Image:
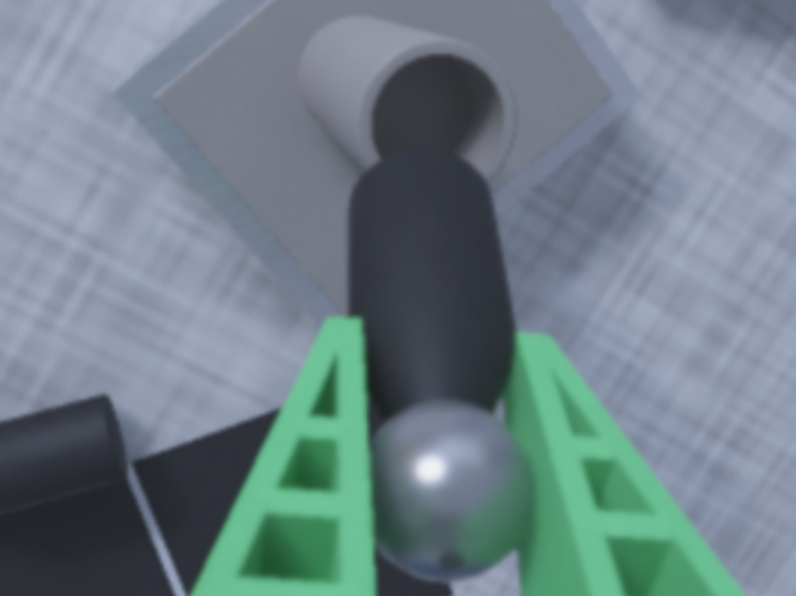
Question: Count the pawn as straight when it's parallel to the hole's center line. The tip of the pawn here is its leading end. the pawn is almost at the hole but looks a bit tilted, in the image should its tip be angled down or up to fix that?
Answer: its tip should be angled down.

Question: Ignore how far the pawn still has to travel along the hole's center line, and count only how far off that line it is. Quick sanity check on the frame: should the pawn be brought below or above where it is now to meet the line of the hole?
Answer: Above

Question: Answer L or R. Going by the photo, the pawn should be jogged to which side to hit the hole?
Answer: R

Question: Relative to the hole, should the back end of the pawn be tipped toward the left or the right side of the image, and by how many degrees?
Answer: Toward the right side, 9.3 degrees

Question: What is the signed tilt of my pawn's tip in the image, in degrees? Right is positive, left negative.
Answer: 9.3°

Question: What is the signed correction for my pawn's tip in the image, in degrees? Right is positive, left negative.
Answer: -9.3°
